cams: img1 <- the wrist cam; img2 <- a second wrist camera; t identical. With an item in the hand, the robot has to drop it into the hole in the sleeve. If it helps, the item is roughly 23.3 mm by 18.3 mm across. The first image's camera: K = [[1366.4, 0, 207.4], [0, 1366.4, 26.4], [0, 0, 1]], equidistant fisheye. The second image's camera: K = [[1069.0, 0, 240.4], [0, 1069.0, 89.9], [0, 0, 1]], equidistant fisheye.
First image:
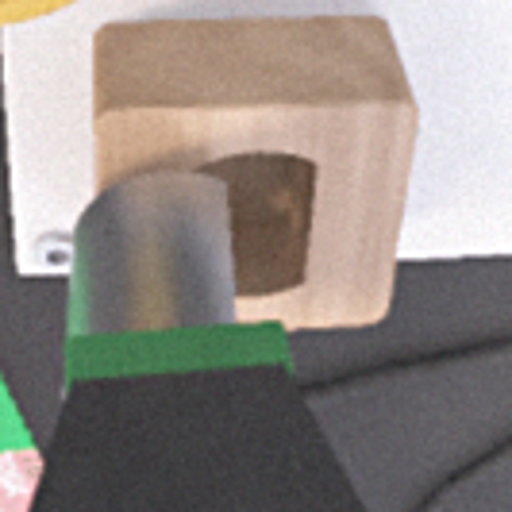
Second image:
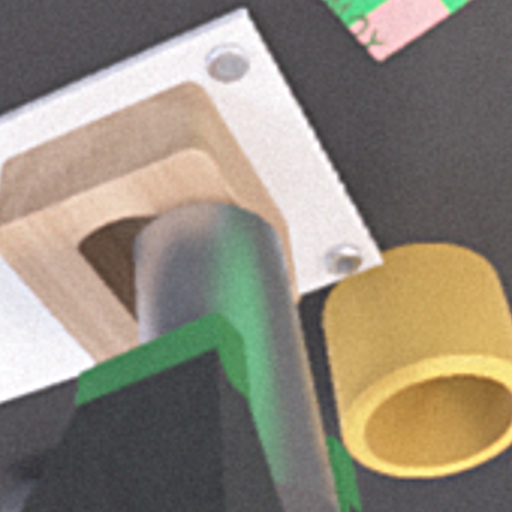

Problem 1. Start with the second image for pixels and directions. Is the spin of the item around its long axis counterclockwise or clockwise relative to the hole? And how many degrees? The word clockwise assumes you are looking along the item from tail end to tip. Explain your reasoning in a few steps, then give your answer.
Across its tip, its midline runs from [154, 288] to [259, 236]
Matched to the hole, that would run from [152, 285] to [262, 239]
So it's rolled about 4° counterclockwise
So: 4° counterclockwise
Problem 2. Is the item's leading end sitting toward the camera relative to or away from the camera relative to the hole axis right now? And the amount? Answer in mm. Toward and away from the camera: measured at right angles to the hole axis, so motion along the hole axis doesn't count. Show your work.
The second image: tip at [206, 263], hole at [147, 273]
The first image: tip at [171, 246], hole at [252, 228]
Let g be the gap along the axis, d the offset away from the second image's camera, and s the offset to the right in the second image
s ≈ 8.9 mm
In the second image it looks -1.5 mm out along the axis: 0.71 g + 0.71 d - 0.03 s = -1.5
In the first image it looks 0.5 mm out along the axis: 0.69 g - 0.58 d - 0.43 s = 0.5
Solving: g = 2.6 mm, d = -4.4 mm
So: 4.4 mm toward
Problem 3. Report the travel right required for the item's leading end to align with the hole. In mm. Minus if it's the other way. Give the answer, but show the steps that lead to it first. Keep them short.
Tip at [206, 263], hole at [147, 273]
Gap along the axis ≈ 2.6 mm
Pushed straight in, it lands at [205, 251]
Its miss has a component of 58.5 px right
Scale that way ≈ 6.6 px/mm
Offset = 58.5 / 6.6 = 8.9 mm
So: -8.9
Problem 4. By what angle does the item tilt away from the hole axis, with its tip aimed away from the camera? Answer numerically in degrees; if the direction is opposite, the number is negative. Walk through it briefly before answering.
Tip at [206, 263]
10 mm back along its center line: [212, 310]
If it were straight, that would be at [209, 312]
The difference has a component of 1.1 px toward the camera
At about 4.78 px/mm, that's 1.1 / 4.78 = 0.2 mm
Its tail end leans asin(0.2 / 10) = 1° that way, so its tip points away from the camera
So: 1
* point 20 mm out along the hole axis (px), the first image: [274, 355]
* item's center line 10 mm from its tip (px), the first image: [173, 309]
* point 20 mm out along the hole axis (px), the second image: [148, 373]
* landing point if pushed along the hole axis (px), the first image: [169, 231]
